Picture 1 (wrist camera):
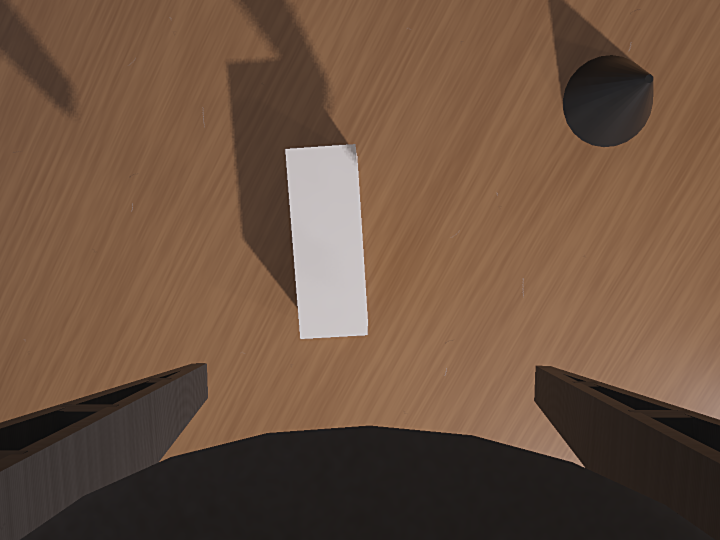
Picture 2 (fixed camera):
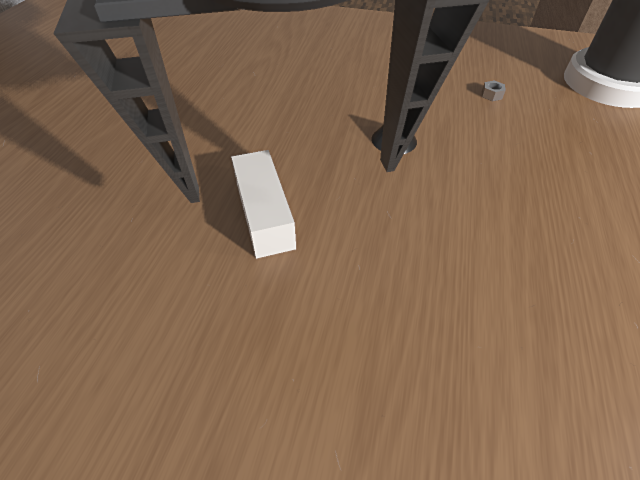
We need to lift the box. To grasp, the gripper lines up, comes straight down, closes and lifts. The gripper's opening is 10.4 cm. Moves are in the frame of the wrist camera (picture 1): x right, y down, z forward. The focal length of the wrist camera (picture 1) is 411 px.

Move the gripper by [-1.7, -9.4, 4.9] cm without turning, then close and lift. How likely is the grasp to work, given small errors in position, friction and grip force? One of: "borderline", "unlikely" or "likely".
unlikely

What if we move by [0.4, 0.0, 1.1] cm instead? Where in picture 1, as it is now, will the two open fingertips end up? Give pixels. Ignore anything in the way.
[230, 372] and [532, 374]

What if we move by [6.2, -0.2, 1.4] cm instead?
[397, 364] and [696, 366]

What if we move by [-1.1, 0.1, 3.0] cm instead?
[208, 361] and [473, 363]
